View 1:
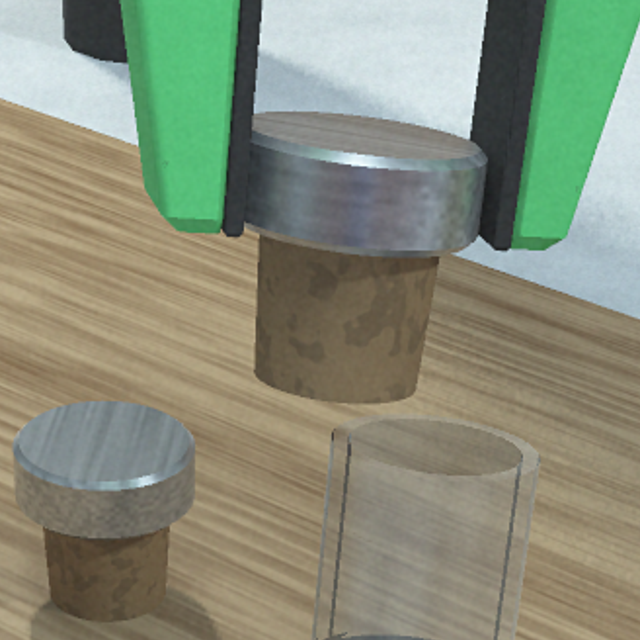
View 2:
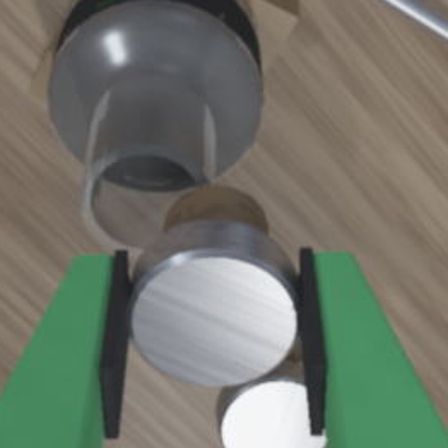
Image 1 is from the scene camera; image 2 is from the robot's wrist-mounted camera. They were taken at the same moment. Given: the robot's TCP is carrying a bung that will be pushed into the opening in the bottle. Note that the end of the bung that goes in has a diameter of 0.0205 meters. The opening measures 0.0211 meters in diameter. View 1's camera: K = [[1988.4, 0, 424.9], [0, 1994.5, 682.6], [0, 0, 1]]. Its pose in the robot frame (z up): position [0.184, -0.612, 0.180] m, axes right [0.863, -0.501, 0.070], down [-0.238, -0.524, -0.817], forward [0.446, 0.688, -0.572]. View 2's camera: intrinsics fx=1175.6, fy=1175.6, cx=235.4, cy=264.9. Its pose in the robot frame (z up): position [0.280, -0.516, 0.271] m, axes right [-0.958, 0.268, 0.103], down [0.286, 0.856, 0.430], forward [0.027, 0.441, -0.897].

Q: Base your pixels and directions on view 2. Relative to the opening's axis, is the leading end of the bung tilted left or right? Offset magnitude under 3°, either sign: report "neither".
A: neither
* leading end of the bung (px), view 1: (335, 379)
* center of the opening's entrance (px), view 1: (435, 446)
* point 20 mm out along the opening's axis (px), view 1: (455, 281)
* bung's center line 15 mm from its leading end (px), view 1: (349, 251)
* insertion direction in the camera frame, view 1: [-0.11, 0.91, 0.41]
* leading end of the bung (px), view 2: (216, 229)
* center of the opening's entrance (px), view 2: (146, 203)
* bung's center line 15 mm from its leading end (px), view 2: (215, 277)
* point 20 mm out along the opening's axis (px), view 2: (140, 264)
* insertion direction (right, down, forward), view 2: [-0.01, -0.58, 0.82]
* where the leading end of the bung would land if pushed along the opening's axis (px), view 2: (216, 207)
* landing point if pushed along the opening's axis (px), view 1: (329, 441)

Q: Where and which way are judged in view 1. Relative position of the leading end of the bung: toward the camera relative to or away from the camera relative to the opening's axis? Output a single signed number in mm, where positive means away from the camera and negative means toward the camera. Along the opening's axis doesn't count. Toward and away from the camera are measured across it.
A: -3
